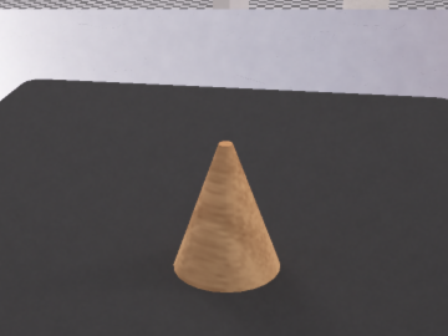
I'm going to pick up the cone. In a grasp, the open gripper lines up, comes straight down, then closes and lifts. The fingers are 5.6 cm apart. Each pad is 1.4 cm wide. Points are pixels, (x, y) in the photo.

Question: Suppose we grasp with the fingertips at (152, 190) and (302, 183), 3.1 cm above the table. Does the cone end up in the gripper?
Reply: Yes
